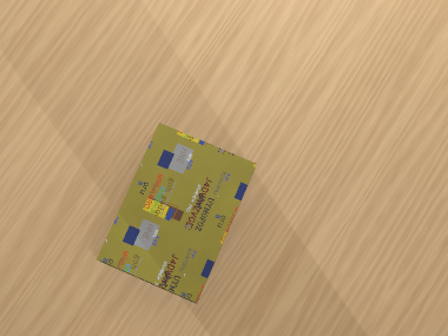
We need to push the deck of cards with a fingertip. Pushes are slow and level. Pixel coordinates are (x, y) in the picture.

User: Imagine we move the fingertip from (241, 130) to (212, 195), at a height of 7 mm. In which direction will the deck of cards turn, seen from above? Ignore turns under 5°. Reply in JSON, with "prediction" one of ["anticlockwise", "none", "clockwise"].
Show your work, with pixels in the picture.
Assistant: In the picture, it goes mostly down.
The center of mass is at (177, 213).
The push's line passes right of the center of mass.
Pushing down, right of the center of mass, turns it clockwise.
Answer: {"prediction": "clockwise"}
